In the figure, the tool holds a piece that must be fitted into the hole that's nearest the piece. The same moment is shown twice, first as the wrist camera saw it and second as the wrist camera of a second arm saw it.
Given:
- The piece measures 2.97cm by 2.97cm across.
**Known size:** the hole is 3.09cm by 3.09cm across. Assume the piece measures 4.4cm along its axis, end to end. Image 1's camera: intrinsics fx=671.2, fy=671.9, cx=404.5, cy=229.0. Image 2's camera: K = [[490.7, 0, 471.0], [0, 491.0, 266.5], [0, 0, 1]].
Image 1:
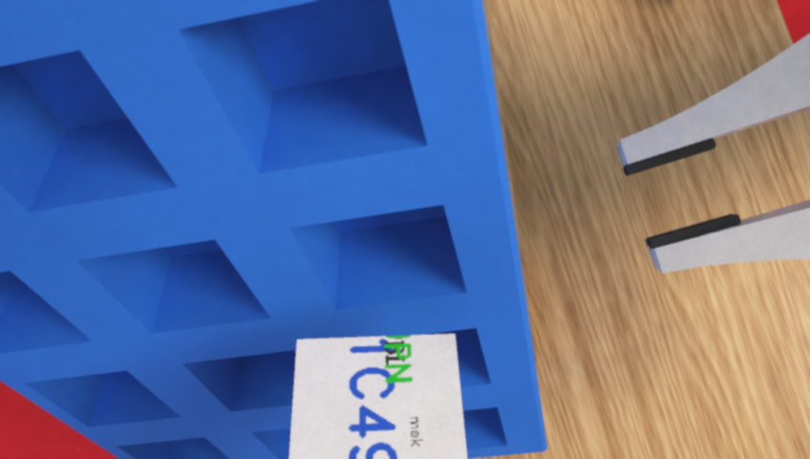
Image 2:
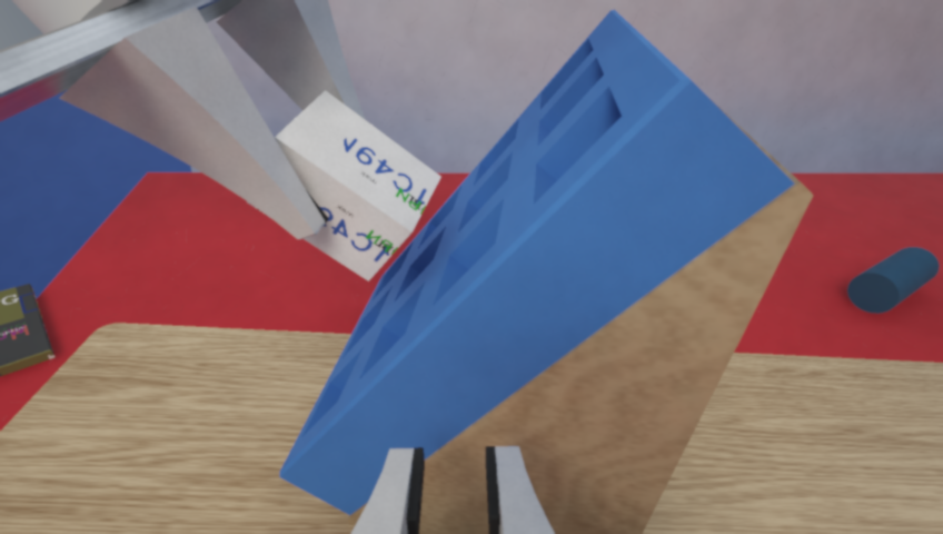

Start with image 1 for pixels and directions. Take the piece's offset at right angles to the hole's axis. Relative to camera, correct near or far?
Near
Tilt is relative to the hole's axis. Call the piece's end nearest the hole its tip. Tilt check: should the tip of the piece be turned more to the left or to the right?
right
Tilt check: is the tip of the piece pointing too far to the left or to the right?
left
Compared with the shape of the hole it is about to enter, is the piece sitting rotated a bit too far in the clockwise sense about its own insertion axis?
Yes
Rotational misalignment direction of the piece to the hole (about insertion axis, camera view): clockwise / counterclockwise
clockwise
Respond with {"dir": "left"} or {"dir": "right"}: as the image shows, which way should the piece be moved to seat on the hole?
{"dir": "right"}
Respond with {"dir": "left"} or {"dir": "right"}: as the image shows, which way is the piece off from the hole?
{"dir": "left"}
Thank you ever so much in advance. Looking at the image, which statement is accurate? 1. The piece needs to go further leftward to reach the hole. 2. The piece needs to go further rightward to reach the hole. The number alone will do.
2
